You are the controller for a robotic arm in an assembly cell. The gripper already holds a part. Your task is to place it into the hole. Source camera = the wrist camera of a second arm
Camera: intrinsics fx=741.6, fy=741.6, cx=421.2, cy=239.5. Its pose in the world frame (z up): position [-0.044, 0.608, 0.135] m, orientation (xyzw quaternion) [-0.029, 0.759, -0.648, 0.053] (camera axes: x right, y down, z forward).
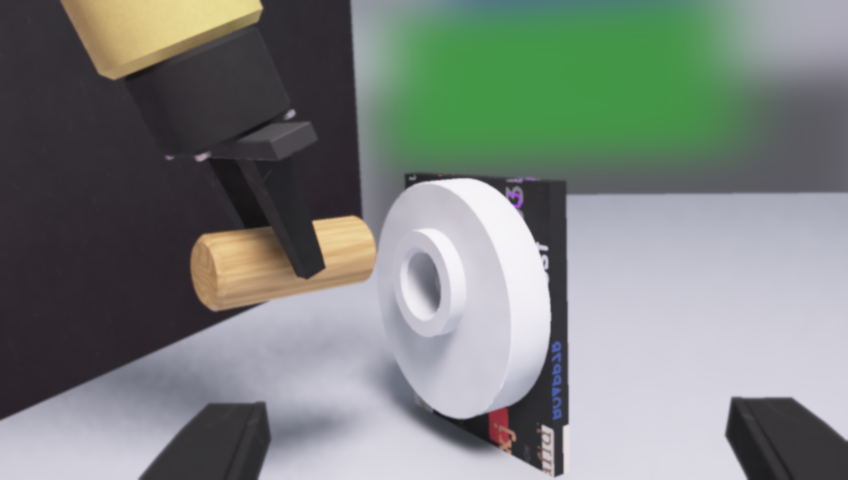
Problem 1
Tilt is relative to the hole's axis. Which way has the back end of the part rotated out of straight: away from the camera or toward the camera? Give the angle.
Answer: Toward the camera, 6°

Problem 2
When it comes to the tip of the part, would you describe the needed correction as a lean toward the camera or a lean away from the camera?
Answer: Toward

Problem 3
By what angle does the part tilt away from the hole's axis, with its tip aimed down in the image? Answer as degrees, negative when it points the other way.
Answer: -1

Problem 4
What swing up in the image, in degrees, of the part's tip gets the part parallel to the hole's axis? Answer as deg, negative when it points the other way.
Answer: -1

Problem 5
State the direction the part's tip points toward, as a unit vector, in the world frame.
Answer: [-0.70, -0.72, -0.01]

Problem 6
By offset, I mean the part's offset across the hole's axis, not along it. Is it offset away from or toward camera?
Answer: Toward

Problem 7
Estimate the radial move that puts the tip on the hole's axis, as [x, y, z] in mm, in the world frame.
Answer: [3.1, -3.7, -18.4]
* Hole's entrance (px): (420,284)
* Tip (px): (360,249)
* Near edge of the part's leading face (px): (375,245)
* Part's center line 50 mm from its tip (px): (234,268)
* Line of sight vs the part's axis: 56 deg
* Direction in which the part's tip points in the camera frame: [0.77, -0.12, 0.62]
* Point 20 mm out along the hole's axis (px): (376,291)
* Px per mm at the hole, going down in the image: 2.5
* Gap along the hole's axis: 28.8 mm
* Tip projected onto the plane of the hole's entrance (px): (424,240)
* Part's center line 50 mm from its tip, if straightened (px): (228,268)
